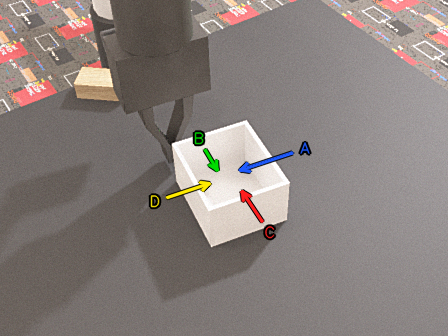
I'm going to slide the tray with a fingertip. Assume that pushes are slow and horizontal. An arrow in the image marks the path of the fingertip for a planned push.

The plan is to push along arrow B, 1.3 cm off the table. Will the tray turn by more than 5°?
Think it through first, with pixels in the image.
The push goes from [205, 150] to [217, 169].
In the image, it goes mostly down.
The center of mass is at [229, 185]. Projected to the push's height, it's at [229, 191].
The push's line passes through the center of mass.
Pushing down, through the center of mass, slides it with almost no turn.
Answer: No
